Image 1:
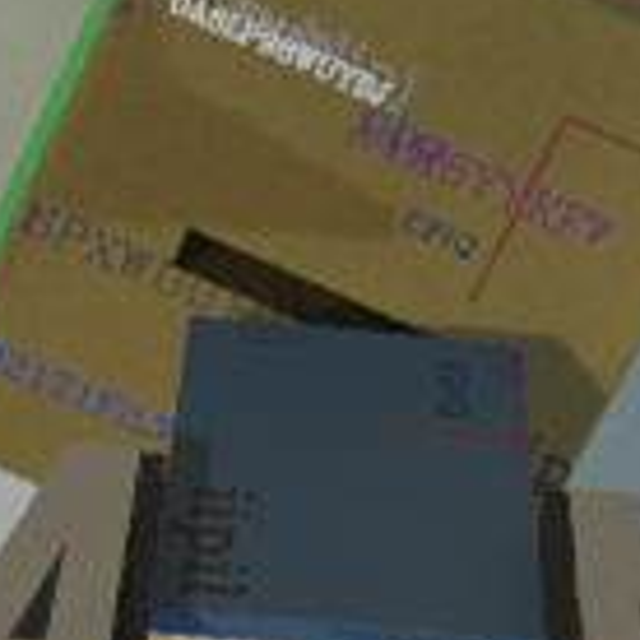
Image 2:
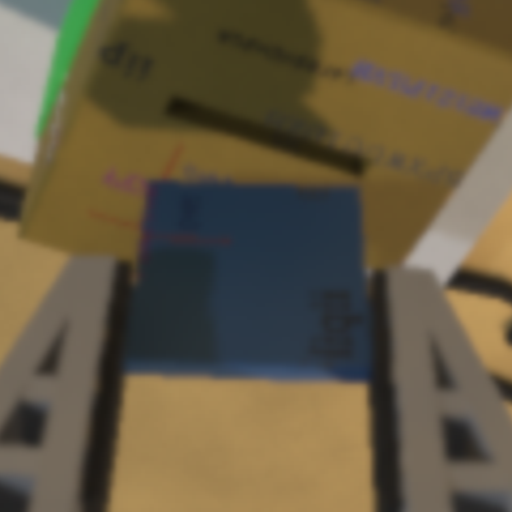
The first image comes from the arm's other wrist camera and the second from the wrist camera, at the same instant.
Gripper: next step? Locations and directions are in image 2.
Tilt the gripped part's tail end 12° away from the viewer, pivoting on its leading end. Turn it 20° clockwise, as seen from its tail end. Move the gripped part 1.3 mm to the right and 1.1 mm toward the viewer. Then guide it straight in.
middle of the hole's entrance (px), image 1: (332, 313)
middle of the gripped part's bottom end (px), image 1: (354, 341)
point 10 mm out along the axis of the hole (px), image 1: (335, 366)
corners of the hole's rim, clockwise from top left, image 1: (188, 226), (494, 361), (474, 399), (169, 265)
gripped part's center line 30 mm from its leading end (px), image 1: (345, 617)
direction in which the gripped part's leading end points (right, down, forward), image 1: [0.04, -0.42, 0.91]
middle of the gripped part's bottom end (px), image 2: (253, 189)
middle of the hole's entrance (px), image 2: (269, 137)
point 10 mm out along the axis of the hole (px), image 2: (265, 199)
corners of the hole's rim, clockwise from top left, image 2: (172, 94), (374, 160), (362, 178), (162, 114)
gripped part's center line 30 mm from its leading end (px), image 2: (247, 360)
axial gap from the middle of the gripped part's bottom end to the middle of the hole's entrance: 7.6 mm
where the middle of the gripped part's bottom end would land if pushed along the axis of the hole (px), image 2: (257, 143)
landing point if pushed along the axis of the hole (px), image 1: (352, 302)
